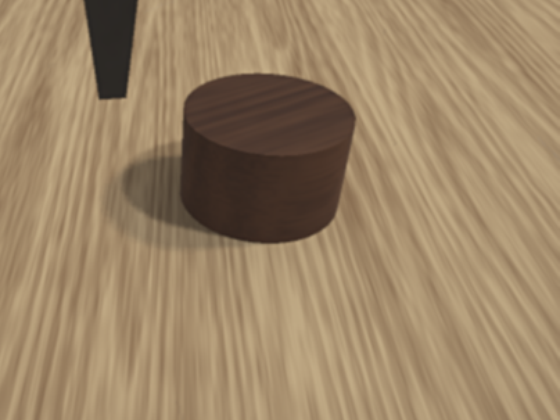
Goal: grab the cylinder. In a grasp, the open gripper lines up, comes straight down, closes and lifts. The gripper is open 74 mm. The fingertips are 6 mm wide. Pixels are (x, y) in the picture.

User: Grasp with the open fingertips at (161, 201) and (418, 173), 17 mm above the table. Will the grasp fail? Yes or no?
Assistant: Yes
